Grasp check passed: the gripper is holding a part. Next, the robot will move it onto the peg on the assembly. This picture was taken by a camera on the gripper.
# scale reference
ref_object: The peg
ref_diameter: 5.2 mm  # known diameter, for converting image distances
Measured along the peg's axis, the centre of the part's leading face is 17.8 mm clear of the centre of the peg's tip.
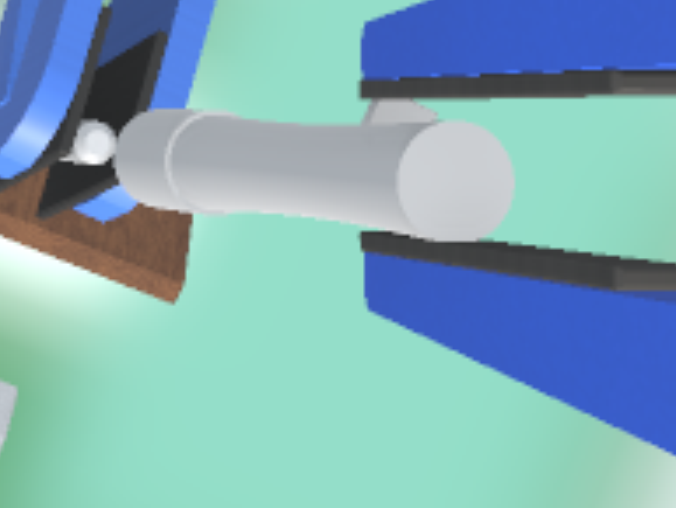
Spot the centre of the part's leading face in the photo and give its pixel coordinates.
[160, 158]

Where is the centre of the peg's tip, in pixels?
[97, 143]

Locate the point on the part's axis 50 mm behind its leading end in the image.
[434, 180]

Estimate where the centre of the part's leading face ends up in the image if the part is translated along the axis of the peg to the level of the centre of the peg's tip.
[102, 152]

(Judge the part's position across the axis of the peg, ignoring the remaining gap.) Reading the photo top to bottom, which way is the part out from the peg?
Toward the bottom

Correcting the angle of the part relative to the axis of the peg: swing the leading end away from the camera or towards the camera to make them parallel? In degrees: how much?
Away, 3.0°
